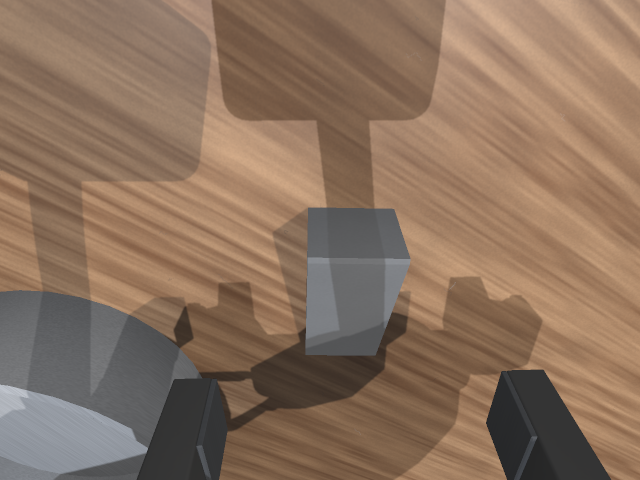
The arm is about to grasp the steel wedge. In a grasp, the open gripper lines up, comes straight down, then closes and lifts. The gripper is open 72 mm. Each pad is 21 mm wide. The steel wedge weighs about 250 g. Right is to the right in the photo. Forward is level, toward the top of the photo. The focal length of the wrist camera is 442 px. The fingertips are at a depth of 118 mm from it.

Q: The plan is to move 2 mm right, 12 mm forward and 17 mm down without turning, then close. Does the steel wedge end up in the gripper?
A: No

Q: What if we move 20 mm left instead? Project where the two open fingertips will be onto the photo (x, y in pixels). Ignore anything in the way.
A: (146, 406) and (417, 398)

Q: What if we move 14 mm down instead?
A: (230, 364) and (476, 357)

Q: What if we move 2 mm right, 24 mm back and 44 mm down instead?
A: (254, 346) and (444, 341)

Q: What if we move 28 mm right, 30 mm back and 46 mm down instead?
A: (324, 351) and (508, 346)
